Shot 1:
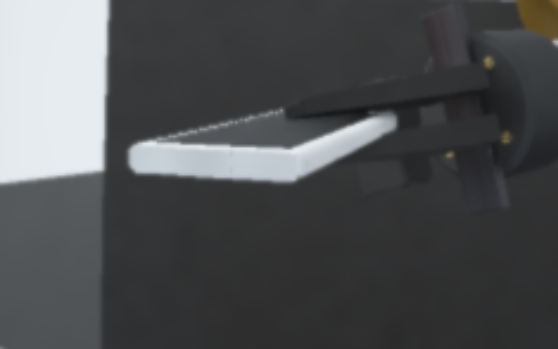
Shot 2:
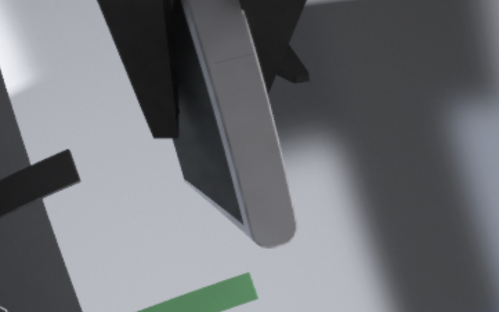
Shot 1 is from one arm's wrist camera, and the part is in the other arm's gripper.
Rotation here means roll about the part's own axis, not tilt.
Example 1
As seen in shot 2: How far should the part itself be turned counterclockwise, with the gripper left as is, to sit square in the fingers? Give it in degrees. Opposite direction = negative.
-15

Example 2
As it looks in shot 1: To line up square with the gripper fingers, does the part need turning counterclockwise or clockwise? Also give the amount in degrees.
Counterclockwise, 15°

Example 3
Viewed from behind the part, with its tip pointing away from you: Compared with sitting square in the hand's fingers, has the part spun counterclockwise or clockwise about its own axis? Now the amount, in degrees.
Counterclockwise, 15°

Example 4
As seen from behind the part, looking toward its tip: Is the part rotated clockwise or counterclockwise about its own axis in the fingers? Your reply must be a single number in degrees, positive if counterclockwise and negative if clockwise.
15
